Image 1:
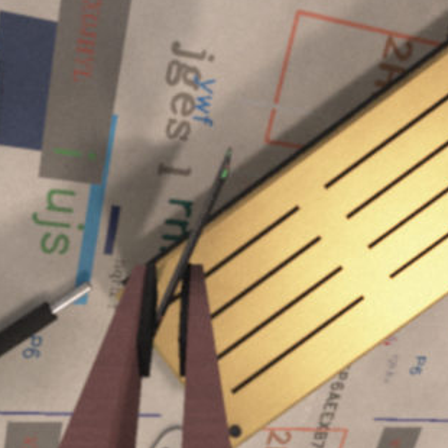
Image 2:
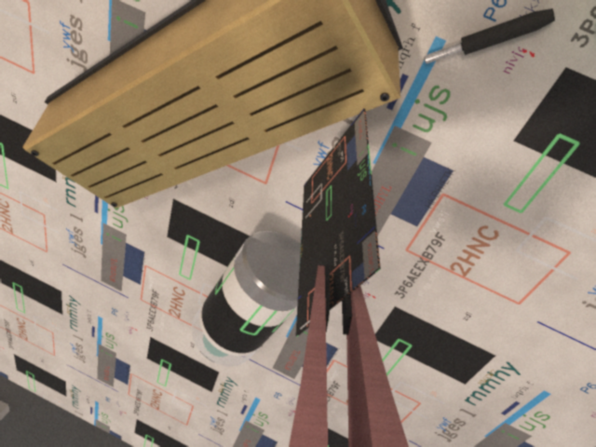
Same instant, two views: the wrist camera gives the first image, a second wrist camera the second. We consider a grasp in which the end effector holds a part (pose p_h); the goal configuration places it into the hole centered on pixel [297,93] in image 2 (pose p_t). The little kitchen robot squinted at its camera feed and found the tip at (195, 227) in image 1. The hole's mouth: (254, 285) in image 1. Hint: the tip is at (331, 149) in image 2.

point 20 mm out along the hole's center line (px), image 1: (258, 293)
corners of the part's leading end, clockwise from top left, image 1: (227, 150), (230, 151), (164, 299), (161, 298)
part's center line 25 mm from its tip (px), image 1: (189, 241)
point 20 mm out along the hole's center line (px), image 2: (292, 124)
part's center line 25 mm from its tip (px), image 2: (332, 186)
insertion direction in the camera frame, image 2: [0.09, -0.83, 0.55]
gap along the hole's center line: 13.3 mm
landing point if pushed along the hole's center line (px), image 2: (333, 130)
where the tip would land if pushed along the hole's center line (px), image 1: (195, 226)
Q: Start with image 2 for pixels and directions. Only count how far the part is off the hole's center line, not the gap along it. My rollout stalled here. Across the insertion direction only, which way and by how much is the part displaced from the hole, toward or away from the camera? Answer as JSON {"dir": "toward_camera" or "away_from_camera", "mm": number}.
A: {"dir": "away_from_camera", "mm": 20.4}
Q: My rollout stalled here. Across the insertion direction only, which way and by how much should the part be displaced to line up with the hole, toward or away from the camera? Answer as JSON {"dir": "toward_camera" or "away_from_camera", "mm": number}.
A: {"dir": "toward_camera", "mm": 20.4}
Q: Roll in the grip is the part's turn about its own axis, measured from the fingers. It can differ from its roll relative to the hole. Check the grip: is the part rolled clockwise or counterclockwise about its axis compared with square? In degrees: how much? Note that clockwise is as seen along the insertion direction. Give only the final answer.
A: 24.7 deg clockwise
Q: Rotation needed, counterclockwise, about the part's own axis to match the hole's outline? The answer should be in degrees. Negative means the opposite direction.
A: -29.5
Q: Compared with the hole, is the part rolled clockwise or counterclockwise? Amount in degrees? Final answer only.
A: 29.5 deg counterclockwise
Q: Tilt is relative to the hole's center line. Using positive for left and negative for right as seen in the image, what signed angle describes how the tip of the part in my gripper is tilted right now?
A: 2.3°
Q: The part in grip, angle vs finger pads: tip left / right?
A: left
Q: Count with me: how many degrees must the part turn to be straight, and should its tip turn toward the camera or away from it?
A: 8.0 degrees, toward the camera.
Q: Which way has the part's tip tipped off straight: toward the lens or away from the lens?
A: Away from the lens, by 8.0°.
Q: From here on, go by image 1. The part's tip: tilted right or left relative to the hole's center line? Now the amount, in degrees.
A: 2.1 deg right
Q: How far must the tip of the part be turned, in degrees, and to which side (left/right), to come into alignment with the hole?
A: 2.1 degrees, left
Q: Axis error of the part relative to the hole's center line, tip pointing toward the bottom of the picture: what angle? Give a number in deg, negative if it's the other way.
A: -8.0
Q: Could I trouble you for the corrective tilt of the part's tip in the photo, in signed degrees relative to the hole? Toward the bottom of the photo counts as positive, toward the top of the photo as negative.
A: +8.0°
